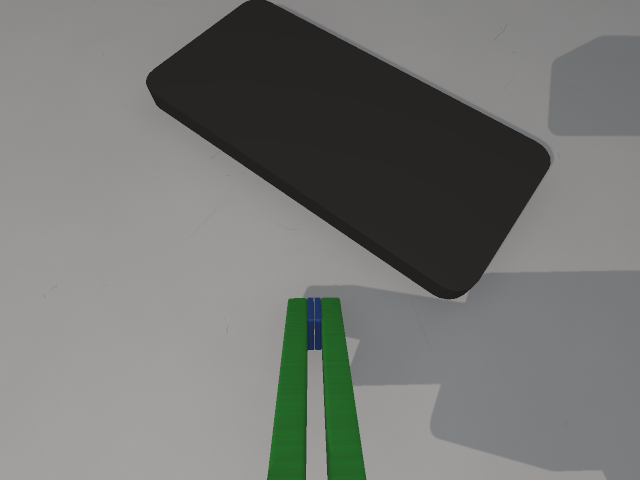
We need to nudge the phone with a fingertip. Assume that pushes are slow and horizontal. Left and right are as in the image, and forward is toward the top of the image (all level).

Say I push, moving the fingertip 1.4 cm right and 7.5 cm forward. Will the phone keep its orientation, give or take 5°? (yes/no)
no
